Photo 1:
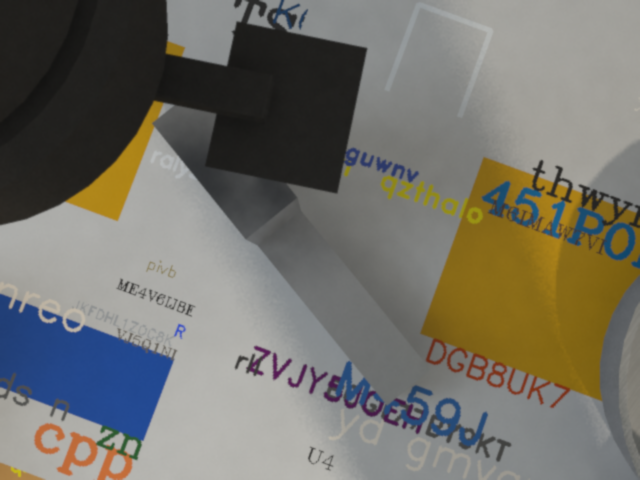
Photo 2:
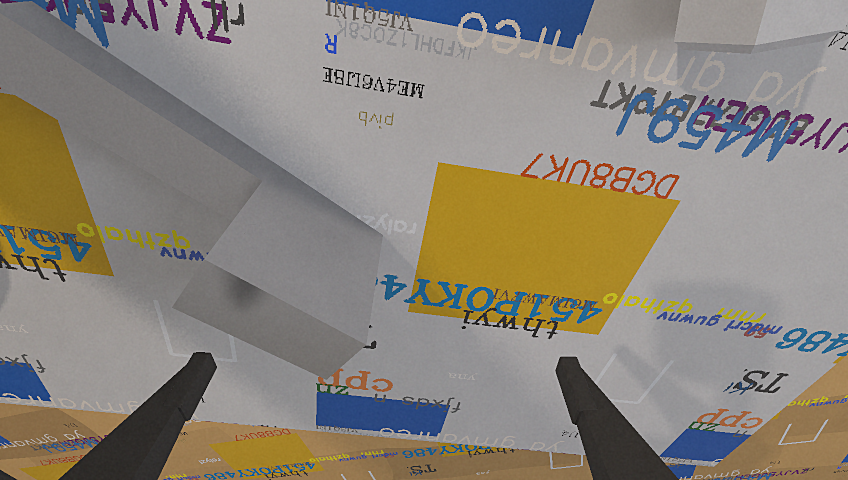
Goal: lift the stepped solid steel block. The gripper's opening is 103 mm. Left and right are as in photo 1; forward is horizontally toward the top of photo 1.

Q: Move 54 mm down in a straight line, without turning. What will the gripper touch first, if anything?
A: The stepped solid steel block
